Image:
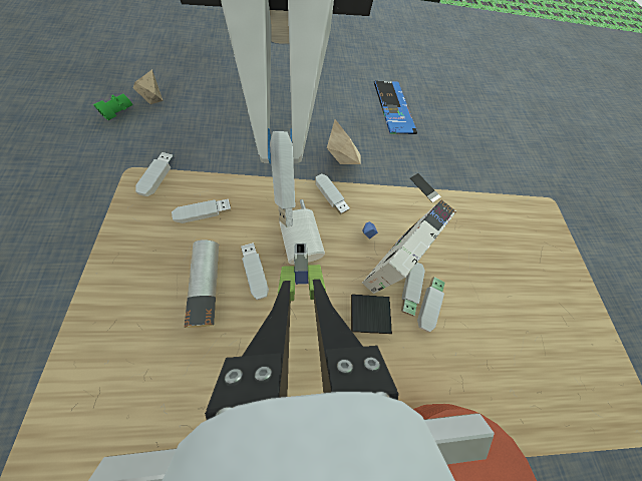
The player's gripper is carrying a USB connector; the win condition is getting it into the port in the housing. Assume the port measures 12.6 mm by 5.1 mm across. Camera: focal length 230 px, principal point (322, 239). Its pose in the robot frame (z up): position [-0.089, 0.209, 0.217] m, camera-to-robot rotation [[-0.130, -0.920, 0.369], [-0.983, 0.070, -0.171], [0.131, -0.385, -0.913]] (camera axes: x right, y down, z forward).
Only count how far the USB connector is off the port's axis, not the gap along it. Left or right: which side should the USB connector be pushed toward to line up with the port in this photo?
right
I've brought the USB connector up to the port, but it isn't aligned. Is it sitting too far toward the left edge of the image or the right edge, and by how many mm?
The left edge, 8.6 mm
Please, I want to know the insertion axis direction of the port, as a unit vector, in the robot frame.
[-0.66, 0.00, -0.75]
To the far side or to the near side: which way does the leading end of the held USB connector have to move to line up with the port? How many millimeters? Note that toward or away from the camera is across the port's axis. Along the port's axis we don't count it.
2.5 mm to the far side
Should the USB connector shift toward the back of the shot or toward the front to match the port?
Toward the back
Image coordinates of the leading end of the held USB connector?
(286, 223)
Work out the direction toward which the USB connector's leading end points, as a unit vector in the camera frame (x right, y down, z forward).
[-0.01, 0.89, 0.45]
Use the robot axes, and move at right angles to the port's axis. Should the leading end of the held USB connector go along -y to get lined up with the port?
Yes
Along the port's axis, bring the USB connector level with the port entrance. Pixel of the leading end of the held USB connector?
(287, 250)
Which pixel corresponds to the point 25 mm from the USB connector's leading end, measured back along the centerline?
(283, 183)
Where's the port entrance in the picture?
(300, 248)
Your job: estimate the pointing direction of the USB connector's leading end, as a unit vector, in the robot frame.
[-0.66, 0.00, -0.75]
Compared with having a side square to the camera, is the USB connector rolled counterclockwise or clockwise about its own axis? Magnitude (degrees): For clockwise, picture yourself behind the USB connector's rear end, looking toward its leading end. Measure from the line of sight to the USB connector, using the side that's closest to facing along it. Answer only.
20.7° counterclockwise
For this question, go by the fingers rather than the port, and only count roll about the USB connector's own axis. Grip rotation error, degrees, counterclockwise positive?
+24.3°
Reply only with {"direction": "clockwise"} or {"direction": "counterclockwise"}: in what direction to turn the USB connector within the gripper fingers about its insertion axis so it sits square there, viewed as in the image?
{"direction": "clockwise"}
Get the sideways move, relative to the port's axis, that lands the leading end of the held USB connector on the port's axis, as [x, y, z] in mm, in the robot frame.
[1.5, -8.7, -1.3]
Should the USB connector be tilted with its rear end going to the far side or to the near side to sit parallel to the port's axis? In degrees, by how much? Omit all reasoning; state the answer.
0.2° to the far side
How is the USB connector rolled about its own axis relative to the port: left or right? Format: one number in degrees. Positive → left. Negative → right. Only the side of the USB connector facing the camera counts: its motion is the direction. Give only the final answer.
-24.3
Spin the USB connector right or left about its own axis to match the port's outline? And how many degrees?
24.3° left
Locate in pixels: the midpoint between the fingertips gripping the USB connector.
(280, 161)
